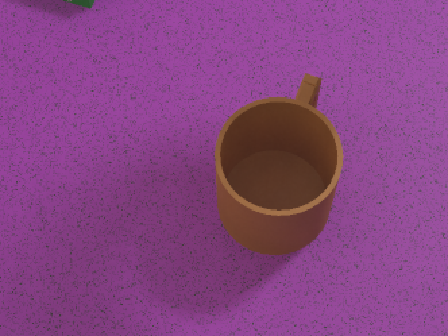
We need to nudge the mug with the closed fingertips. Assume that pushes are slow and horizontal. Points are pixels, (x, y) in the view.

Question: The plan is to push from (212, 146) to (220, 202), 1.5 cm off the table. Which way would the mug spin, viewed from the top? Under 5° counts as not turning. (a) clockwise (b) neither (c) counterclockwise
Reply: c
